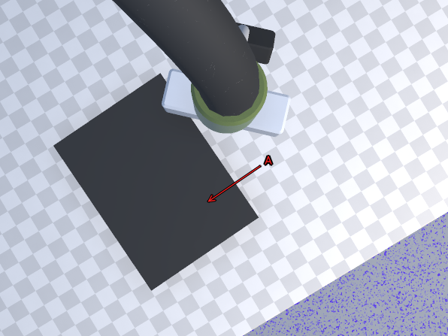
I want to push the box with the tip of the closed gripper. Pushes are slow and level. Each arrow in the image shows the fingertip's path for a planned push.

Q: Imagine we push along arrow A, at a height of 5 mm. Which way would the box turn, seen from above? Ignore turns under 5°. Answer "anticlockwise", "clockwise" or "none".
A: clockwise
